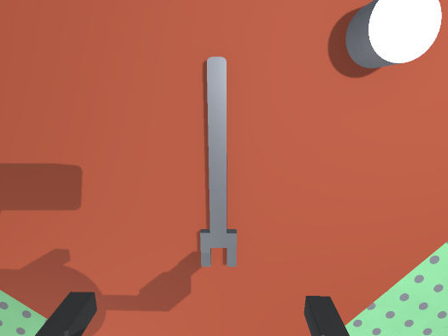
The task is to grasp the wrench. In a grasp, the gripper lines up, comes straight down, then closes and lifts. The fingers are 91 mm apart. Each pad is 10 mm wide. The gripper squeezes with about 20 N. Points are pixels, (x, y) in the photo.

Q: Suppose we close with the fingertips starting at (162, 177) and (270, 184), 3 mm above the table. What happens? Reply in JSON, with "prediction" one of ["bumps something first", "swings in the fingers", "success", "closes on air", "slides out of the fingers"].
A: {"prediction": "success"}
